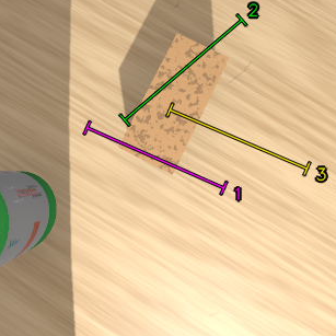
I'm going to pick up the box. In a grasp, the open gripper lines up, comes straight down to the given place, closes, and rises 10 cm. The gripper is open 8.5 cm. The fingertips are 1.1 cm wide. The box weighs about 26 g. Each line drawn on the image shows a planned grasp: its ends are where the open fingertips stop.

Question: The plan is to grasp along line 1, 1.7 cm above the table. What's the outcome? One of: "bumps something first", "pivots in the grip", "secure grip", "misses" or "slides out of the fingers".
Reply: secure grip
